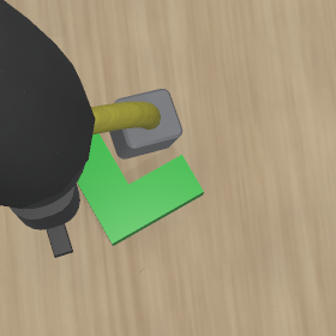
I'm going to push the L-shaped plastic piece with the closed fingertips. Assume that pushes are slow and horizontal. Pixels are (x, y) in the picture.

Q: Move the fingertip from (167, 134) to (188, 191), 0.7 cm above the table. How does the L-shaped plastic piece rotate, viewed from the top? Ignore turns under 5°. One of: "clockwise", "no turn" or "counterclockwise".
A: clockwise
